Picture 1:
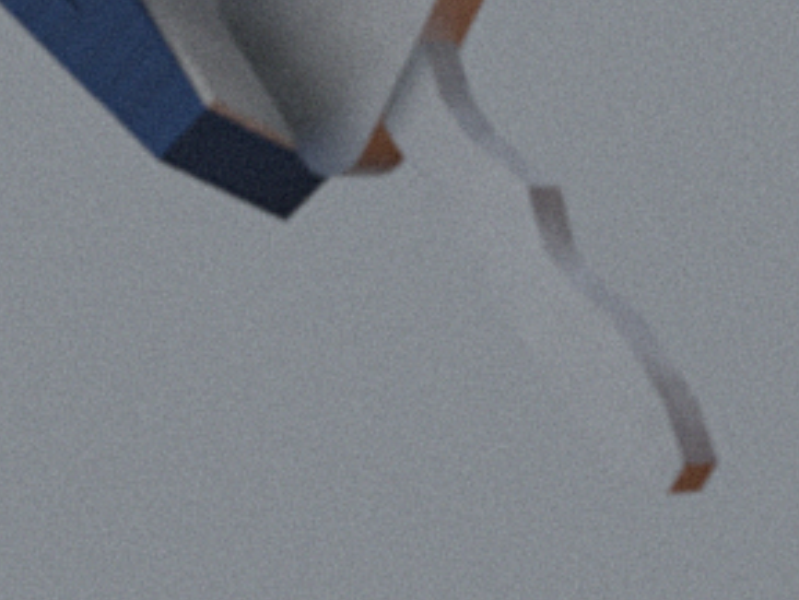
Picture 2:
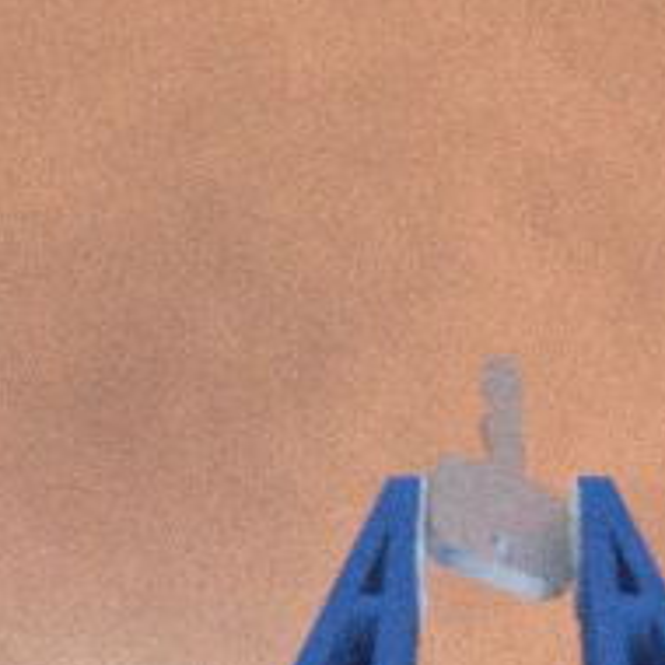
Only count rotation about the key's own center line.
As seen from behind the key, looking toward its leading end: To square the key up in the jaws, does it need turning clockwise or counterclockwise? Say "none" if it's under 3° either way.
counterclockwise

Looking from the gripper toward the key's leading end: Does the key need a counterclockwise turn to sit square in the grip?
yes
